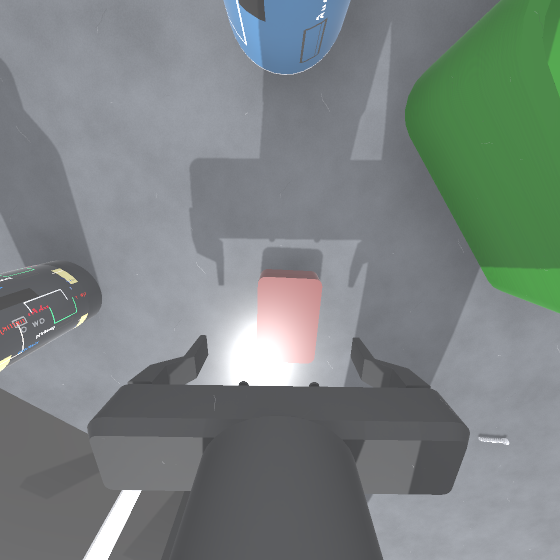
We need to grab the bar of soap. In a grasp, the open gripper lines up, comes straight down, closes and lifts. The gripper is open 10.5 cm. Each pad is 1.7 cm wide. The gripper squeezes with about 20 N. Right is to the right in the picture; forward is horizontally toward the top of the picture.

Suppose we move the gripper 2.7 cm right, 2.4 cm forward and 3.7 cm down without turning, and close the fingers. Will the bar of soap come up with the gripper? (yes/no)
yes
